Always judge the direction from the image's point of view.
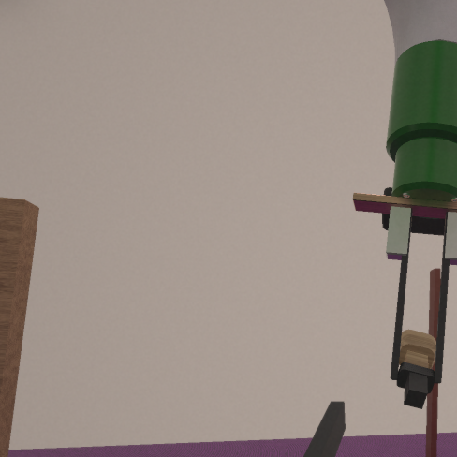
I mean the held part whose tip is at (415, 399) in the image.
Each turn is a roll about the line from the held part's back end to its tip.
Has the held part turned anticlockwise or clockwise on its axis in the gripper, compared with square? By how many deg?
Clockwise, 12°
